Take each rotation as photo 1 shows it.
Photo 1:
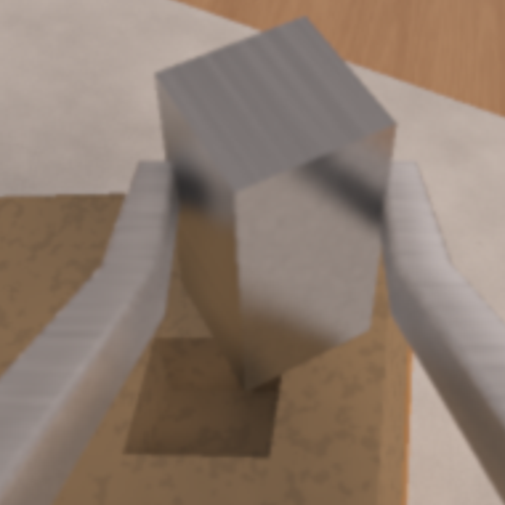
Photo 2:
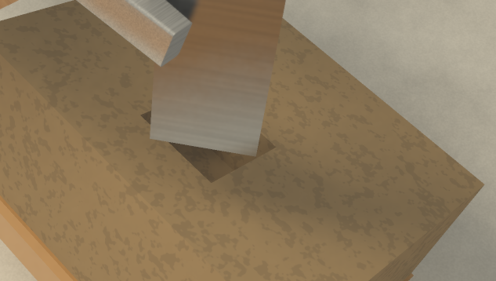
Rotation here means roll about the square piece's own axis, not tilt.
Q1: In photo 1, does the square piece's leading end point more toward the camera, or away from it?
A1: Away

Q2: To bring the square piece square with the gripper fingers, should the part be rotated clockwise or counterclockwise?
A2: Clockwise

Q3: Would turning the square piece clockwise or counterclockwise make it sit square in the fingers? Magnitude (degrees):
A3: Clockwise, 29°
